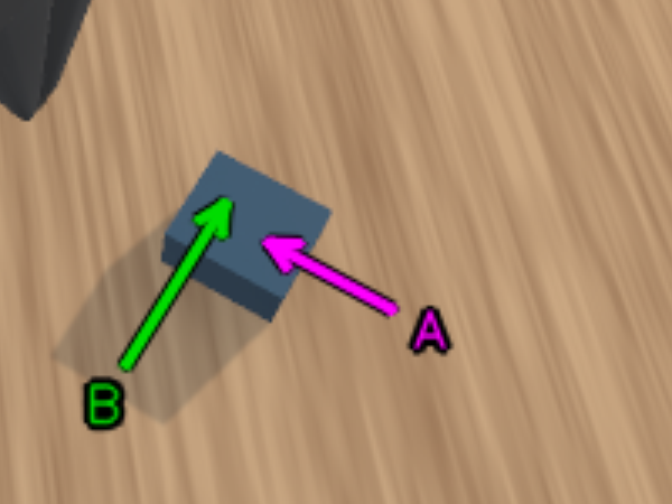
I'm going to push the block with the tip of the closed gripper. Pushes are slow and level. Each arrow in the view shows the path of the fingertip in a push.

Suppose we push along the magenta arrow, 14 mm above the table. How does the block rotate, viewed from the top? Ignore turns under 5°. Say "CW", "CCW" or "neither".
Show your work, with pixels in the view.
The push goes from (391, 309) to (269, 243).
In the view, it goes mostly left.
The center of mass is at (244, 236). Projected to the push's height, it's at (246, 229).
The push's line passes through the center of mass.
Pushing left, through the center of mass, slides it with almost no turn.
Answer: neither
